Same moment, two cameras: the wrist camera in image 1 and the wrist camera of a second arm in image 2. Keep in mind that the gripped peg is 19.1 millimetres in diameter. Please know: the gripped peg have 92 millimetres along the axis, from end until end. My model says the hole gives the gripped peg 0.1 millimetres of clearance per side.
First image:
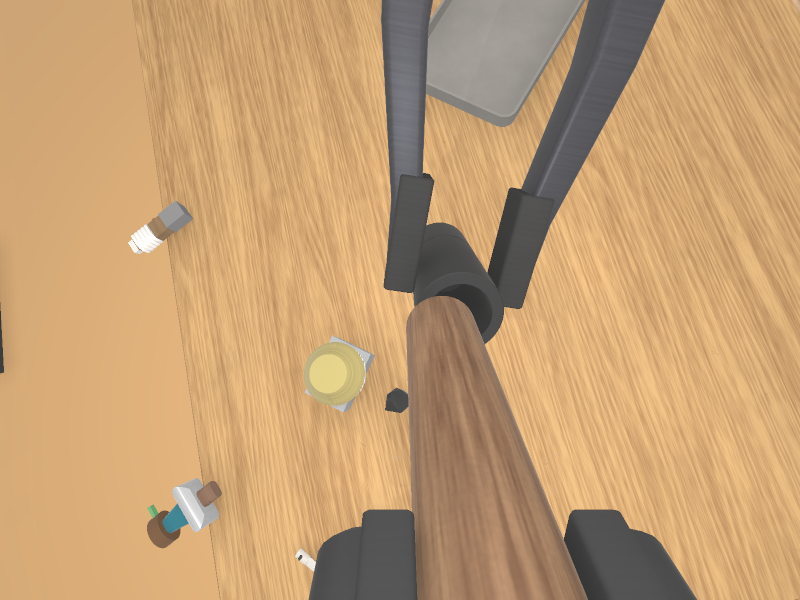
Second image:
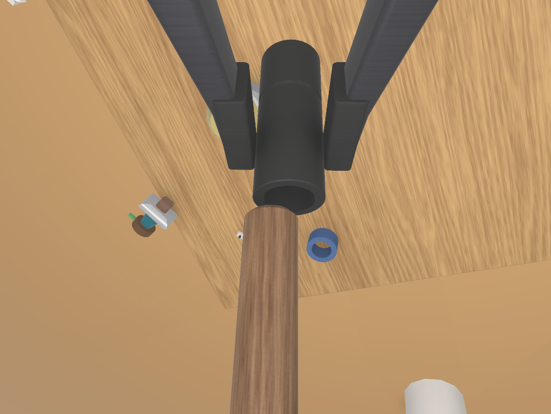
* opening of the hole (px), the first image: (459, 314)
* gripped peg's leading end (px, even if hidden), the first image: (439, 324)
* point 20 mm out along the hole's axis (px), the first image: (470, 348)
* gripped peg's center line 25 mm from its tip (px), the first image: (450, 373)
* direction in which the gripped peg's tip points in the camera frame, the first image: [0.00, -0.39, 0.92]
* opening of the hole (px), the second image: (288, 199)
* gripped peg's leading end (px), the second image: (271, 214)
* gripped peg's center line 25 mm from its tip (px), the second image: (268, 282)
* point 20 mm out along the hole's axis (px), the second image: (288, 251)
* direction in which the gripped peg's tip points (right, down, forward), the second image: [0.03, -0.88, 0.47]
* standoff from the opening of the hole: 5 mm
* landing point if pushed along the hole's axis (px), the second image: (271, 201)
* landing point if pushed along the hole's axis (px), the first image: (438, 316)
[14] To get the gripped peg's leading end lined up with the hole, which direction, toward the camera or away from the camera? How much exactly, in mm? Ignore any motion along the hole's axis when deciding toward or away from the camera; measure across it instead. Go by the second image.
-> toward, 2 mm
